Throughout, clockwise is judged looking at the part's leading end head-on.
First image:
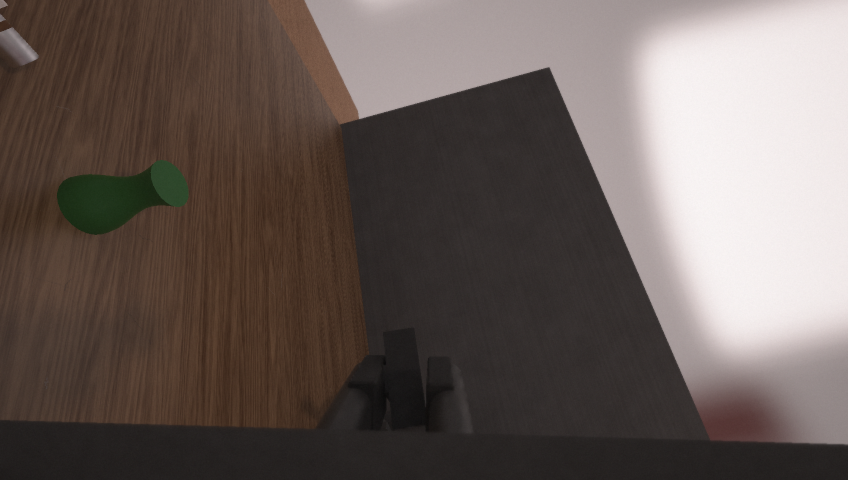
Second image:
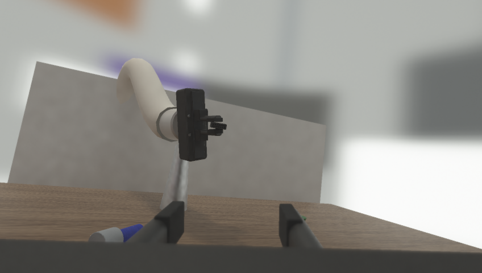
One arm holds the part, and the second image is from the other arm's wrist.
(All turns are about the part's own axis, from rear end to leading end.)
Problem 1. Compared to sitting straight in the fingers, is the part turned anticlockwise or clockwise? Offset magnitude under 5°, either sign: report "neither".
Clockwise
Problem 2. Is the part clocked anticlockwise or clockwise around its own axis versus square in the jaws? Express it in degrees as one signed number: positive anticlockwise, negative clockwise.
-11
